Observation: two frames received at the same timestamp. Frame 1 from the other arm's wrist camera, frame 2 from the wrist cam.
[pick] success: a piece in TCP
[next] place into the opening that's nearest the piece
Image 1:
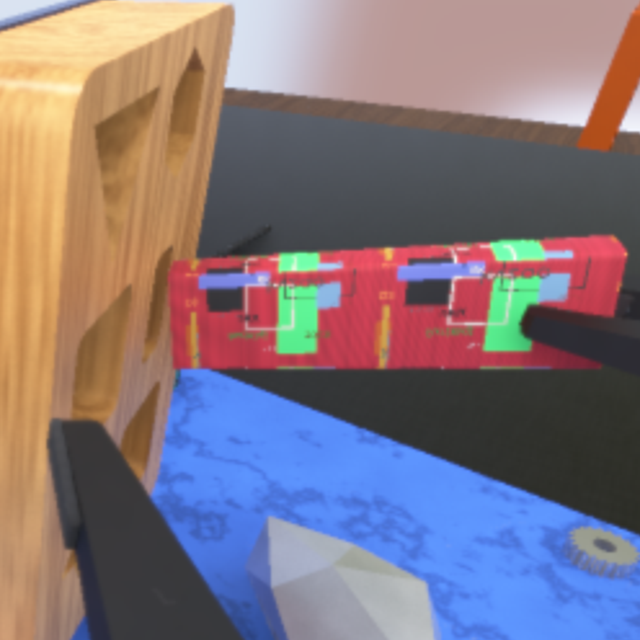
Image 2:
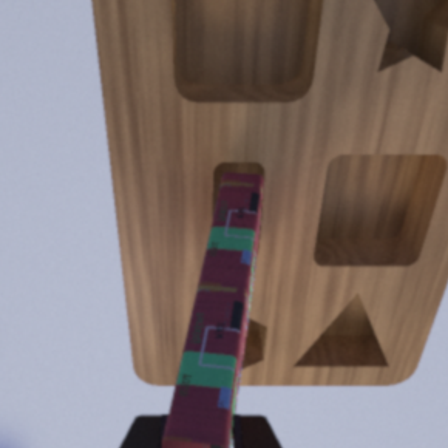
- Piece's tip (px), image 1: (173,315)
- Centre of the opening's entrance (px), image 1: (157,305)
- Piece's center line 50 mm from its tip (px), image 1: (354,310)
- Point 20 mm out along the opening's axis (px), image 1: (221,318)
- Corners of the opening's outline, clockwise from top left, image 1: (173,241), (158,344), (140,368), (156,261)
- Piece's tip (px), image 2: (240,216)
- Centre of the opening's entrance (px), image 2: (237,214)
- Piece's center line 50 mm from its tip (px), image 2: (223,314)
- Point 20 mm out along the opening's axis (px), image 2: (240,239)
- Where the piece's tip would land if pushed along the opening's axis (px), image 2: (240,210)
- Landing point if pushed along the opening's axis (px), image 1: (155,311)
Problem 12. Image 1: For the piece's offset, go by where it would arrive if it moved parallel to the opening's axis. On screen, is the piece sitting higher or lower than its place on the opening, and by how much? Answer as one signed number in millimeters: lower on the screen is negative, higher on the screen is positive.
-2 mm
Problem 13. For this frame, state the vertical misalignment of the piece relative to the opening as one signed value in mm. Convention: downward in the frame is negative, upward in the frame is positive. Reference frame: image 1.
-2 mm
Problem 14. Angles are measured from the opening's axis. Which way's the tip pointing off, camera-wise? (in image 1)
Toward the camera.
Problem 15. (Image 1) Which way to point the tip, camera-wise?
Away from the camera.
